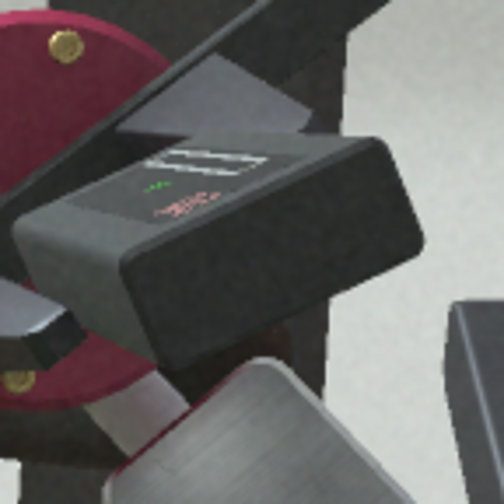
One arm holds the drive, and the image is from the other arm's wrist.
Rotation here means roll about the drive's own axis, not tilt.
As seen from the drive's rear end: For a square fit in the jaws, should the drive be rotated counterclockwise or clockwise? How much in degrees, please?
12.3 deg clockwise
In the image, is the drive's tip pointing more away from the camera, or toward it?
toward
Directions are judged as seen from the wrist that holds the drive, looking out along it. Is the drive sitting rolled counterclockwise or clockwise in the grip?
counterclockwise
